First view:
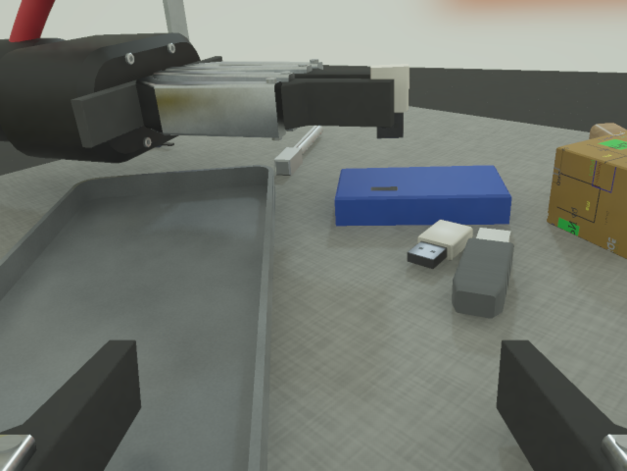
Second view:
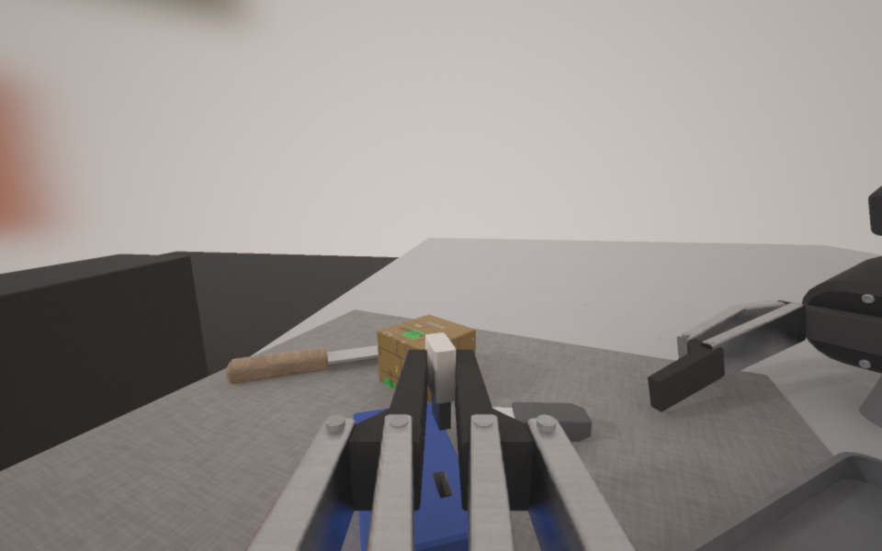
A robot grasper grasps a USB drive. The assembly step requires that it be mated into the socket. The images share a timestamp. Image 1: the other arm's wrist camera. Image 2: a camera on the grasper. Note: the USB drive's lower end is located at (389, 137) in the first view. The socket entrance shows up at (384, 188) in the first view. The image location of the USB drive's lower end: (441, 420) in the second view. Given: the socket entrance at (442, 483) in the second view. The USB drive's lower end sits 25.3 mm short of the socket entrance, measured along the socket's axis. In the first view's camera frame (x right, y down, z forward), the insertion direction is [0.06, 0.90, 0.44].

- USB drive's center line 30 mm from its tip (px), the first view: (389, 69)
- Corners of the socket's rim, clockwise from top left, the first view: (370, 187), (397, 186), (397, 190), (370, 191)
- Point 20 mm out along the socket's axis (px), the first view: (383, 148)
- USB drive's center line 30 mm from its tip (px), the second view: (439, 345)
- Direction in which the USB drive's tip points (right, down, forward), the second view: [0.02, 0.97, 0.23]
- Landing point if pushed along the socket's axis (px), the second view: (441, 478)
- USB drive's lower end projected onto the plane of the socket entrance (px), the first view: (390, 188)
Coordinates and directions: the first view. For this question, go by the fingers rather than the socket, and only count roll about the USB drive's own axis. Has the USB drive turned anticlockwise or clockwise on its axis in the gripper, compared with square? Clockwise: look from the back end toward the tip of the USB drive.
Anticlockwise
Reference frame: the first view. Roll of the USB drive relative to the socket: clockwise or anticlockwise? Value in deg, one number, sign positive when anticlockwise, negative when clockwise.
0
